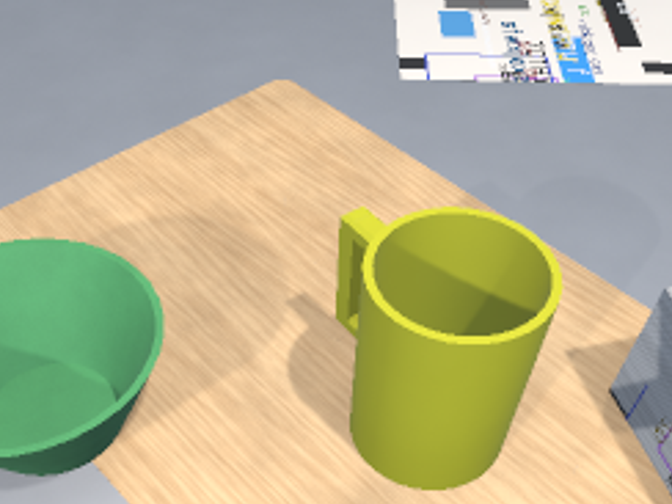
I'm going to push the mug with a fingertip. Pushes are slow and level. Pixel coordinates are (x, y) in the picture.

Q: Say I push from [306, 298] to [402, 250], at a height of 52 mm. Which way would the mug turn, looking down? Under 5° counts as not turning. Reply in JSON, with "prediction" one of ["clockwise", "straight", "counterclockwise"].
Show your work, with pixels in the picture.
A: In the picture, it goes mostly right.
The center of mass is at [429, 358]. Projected to the push's height, it's at [434, 336].
The push's line passes above the center of mass.
Pushing right, above the center of mass, turns it clockwise.
Answer: {"prediction": "clockwise"}
